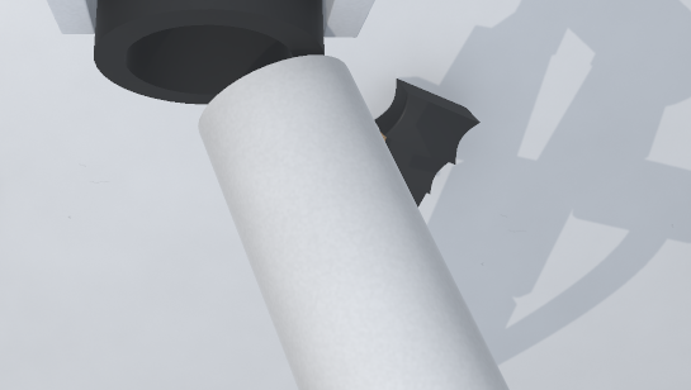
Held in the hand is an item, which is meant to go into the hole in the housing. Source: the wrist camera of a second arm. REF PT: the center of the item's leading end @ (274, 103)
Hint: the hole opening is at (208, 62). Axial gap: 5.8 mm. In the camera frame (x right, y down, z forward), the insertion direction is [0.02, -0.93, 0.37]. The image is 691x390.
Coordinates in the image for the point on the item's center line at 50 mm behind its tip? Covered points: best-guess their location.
(383, 350)

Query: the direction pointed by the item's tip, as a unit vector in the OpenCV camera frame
[-0.32, -0.83, 0.46]

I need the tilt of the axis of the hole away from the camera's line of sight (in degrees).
65.8 degrees

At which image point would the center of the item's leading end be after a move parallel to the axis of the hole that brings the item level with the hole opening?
(273, 75)

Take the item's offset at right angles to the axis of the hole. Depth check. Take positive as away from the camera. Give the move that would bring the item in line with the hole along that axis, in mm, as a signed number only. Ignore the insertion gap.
-6.4

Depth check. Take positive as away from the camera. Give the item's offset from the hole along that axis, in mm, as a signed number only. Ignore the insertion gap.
+6.4

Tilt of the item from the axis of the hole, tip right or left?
Left

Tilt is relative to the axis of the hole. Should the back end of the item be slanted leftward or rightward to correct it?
It should be slanted leftward.

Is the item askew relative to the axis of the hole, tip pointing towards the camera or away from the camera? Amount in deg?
Away, 6.6 degrees

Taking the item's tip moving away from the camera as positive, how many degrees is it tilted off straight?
6.6°

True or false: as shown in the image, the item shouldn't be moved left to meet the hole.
False

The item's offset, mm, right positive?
12.5 mm
